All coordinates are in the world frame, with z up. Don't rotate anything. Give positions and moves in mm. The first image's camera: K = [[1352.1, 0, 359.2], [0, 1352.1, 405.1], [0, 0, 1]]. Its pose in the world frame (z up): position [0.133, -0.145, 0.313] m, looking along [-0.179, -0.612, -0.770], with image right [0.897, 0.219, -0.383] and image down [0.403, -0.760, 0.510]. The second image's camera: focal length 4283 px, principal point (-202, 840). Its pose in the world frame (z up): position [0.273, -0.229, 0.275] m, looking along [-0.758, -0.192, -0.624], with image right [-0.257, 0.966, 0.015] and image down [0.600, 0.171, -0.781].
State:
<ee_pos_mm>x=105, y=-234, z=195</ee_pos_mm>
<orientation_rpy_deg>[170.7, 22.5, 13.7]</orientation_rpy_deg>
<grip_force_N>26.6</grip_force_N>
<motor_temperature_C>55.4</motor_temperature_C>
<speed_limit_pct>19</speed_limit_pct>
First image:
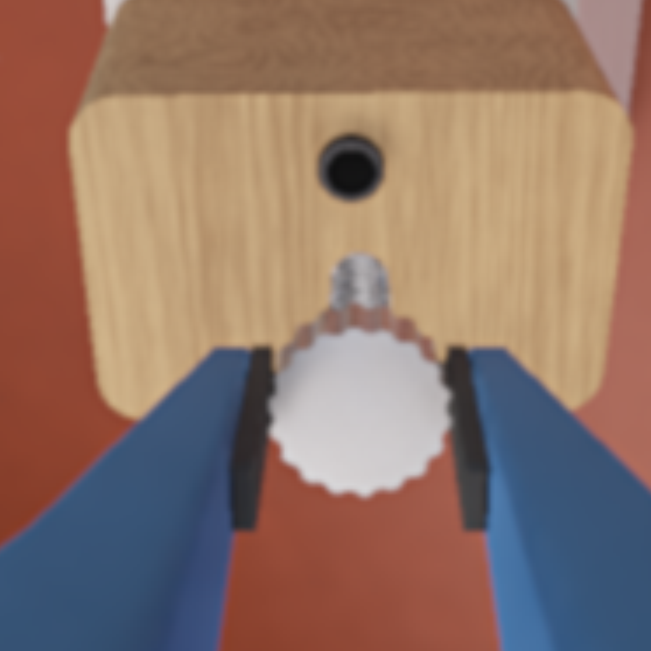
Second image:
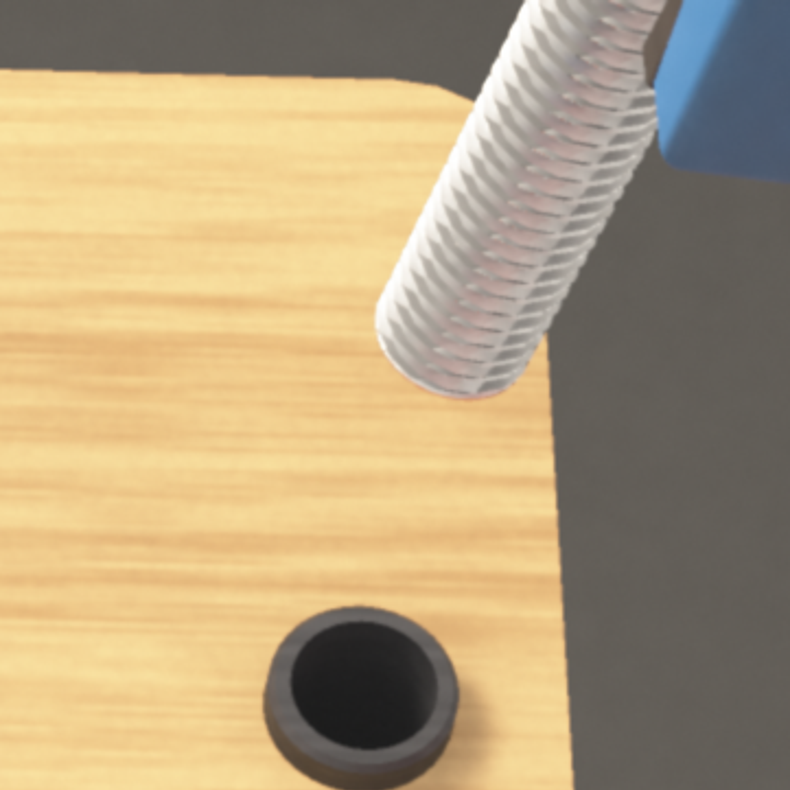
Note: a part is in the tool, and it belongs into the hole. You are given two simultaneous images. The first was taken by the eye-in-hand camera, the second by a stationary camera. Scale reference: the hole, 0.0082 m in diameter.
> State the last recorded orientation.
[170.7, 22.5, 13.7]
